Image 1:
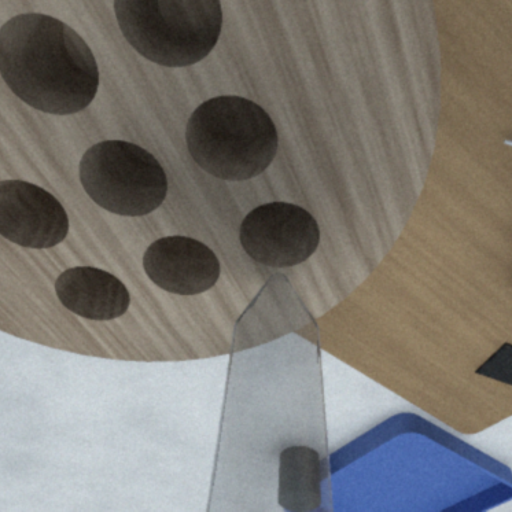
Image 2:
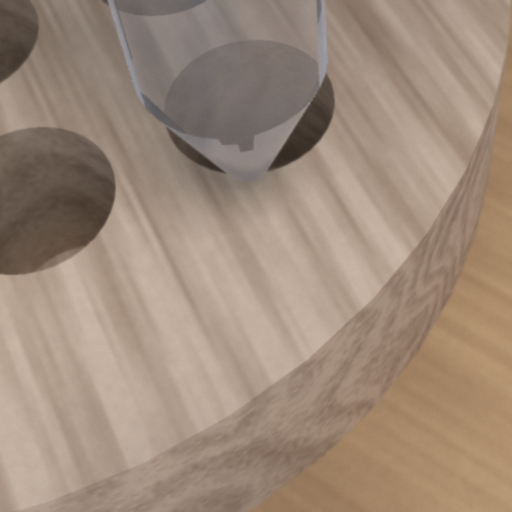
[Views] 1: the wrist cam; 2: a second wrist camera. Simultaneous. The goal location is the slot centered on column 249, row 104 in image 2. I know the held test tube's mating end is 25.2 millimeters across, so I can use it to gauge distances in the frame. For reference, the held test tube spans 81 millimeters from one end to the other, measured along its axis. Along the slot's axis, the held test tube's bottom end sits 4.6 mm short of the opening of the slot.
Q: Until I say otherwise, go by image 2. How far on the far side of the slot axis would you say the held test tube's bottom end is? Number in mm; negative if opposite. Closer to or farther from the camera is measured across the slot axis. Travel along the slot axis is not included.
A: -14.8
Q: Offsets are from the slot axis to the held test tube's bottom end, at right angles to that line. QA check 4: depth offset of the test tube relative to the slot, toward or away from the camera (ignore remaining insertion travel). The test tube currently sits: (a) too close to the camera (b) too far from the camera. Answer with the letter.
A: a
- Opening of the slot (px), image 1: [279, 236]
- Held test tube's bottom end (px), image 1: [278, 279]
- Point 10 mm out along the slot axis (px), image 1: [278, 255]
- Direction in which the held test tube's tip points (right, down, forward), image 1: [-0.01, -0.49, 0.87]
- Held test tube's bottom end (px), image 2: [247, 164]
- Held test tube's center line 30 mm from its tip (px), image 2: [222, 19]
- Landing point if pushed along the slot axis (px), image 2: [251, 182]
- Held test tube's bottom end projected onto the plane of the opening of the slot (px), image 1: [278, 270]
